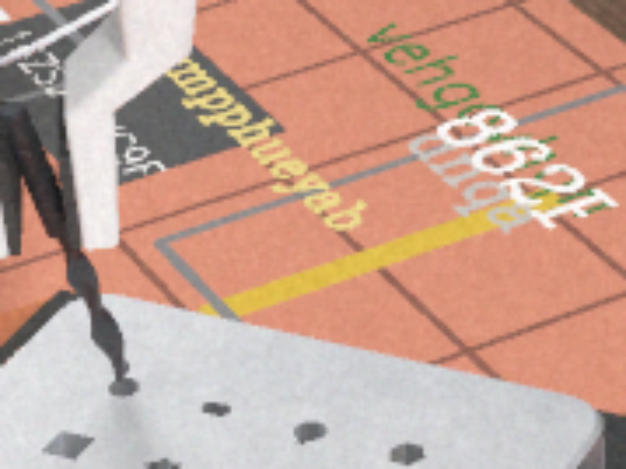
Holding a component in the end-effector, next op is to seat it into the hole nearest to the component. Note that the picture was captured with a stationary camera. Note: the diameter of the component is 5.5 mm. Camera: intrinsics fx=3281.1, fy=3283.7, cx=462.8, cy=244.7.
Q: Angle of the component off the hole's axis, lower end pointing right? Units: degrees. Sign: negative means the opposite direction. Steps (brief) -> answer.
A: Lower end at [122, 372]
50 mm back along its center line: [31, 160]
If it were straight, that would be at [91, 139]
The difference has a component of 61.4 px left
At about 5.67 px/mm, that's 61.4 / 5.67 = 10.8 mm
Its upper end leans asin(10.8 / 50) = 12° that way, so its lower end points right
Final answer: 12
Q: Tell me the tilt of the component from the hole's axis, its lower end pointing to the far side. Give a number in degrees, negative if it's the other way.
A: 3
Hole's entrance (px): [123, 387]
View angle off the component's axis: 55 degrees
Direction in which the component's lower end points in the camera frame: [0.26, 0.77, 0.58]
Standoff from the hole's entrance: 2.9 mm
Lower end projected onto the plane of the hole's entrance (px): [124, 385]
